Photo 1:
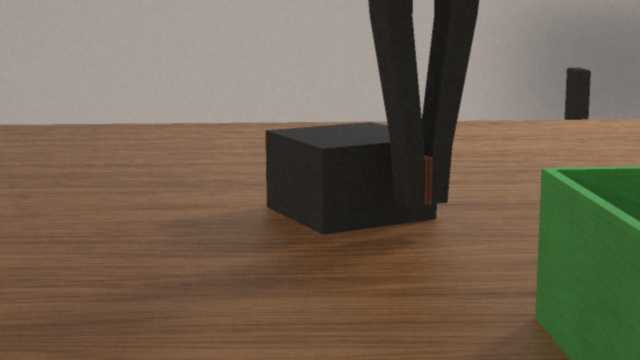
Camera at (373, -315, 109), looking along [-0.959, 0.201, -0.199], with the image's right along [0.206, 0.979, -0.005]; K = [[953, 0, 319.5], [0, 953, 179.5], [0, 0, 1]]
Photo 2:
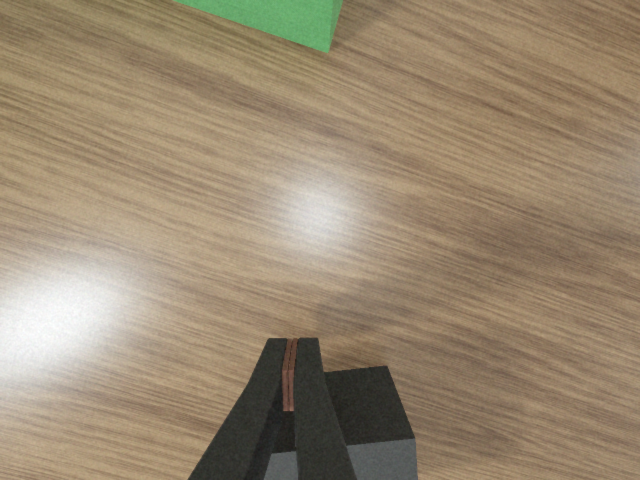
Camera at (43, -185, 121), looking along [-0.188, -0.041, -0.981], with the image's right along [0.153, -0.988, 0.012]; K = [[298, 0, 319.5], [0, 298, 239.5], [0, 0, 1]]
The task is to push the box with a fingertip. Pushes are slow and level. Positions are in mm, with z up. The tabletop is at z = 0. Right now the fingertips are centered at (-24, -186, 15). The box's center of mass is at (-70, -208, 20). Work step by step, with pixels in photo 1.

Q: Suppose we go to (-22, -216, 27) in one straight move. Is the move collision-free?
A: Path of the gripper's tip: (420, 201) to (357, 179)
Height above the table: 15 mm to 27 mm
Nothing is in the way.
Answer: Yes.
